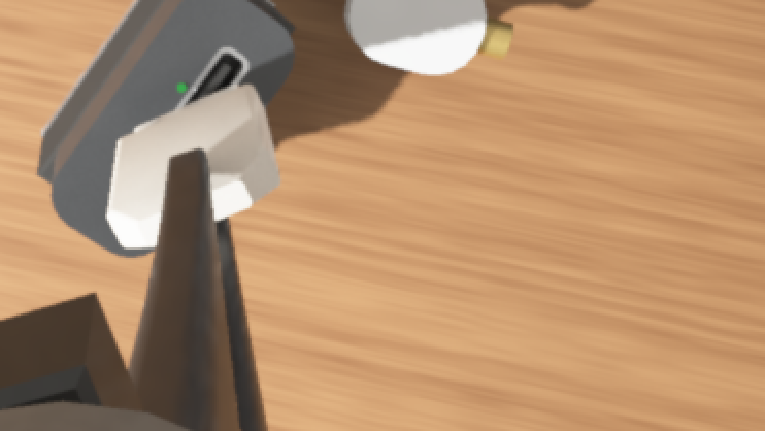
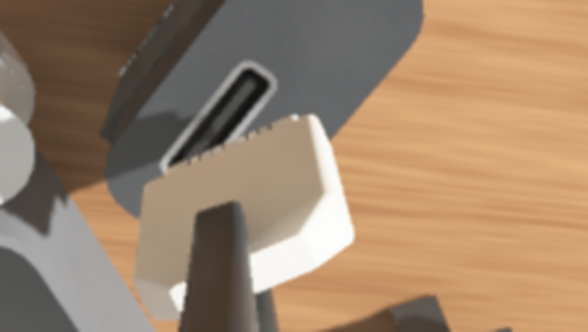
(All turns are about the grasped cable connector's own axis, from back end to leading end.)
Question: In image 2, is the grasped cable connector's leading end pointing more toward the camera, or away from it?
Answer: Away
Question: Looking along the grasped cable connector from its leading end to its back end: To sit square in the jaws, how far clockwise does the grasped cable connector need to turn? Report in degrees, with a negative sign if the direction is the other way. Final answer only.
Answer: -6
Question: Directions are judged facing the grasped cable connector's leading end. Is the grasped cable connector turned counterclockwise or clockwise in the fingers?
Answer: Clockwise
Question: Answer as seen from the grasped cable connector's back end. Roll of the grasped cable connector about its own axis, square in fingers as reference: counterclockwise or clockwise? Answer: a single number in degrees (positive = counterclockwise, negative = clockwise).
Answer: 6
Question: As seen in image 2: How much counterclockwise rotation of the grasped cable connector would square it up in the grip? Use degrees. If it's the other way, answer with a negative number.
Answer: -6
